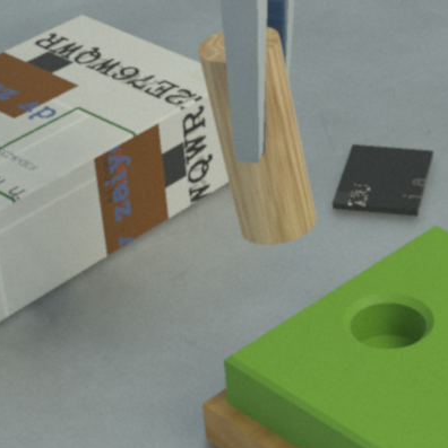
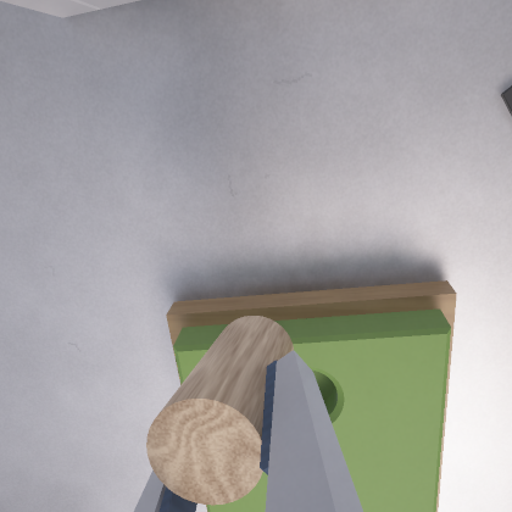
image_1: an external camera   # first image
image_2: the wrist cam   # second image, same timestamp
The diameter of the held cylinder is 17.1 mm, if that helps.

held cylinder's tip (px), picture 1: (278, 223)
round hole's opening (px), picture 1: (388, 320)
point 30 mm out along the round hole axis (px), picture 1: (387, 209)
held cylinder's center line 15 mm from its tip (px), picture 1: (265, 165)
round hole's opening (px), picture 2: (305, 400)
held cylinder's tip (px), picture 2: (255, 354)
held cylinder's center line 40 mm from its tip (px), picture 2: (212, 439)
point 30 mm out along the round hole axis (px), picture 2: (306, 470)
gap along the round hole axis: 20 mm
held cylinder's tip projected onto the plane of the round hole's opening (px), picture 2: (261, 319)
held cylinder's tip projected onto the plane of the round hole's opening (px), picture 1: (282, 295)
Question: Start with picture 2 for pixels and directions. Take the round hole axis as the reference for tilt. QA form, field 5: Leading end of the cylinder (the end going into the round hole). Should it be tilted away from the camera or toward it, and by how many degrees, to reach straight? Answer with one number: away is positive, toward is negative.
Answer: -7°
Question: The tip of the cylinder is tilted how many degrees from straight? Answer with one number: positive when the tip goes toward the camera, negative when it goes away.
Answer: -7°
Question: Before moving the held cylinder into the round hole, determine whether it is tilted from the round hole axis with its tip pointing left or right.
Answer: right
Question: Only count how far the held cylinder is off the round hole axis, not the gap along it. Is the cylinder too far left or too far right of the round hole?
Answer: left
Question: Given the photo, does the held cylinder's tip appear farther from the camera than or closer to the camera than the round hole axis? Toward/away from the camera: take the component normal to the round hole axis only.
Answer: closer
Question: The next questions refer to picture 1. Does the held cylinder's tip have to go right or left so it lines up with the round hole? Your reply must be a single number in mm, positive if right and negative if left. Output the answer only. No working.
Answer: 24
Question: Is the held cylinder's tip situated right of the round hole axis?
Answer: no
